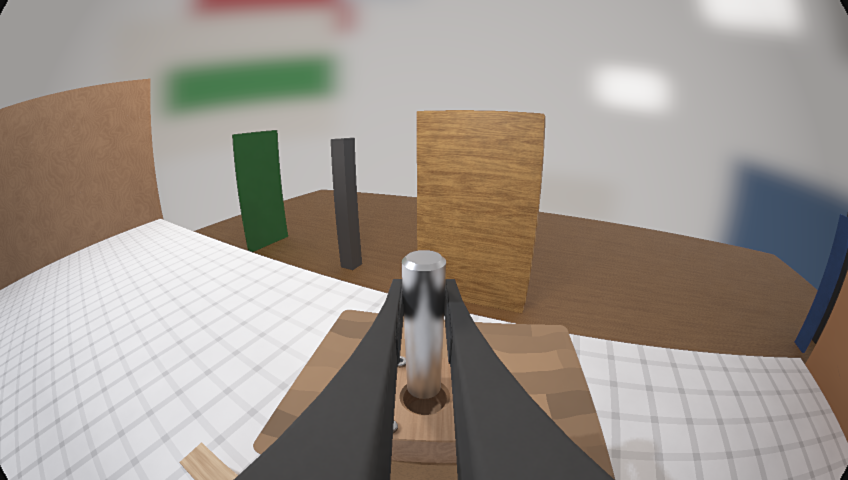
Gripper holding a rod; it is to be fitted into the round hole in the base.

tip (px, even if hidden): (423, 388)
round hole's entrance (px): (424, 396)
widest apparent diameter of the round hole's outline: 44 px
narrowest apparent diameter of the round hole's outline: 32 px
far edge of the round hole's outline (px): (424, 380)
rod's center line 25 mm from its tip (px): (423, 347)
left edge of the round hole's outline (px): (402, 395)
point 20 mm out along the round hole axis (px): (425, 364)
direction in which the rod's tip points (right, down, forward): [0.00, 0.94, 0.35]
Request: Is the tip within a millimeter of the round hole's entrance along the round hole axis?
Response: yes
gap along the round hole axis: 0.2 mm
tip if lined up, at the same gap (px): (424, 395)
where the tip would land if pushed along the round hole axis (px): (423, 388)
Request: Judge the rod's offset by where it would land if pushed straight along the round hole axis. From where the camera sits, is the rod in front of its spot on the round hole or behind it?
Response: behind
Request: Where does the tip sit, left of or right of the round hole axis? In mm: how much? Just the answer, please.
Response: 0.4 mm left
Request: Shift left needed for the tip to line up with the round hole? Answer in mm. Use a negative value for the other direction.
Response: -0.4
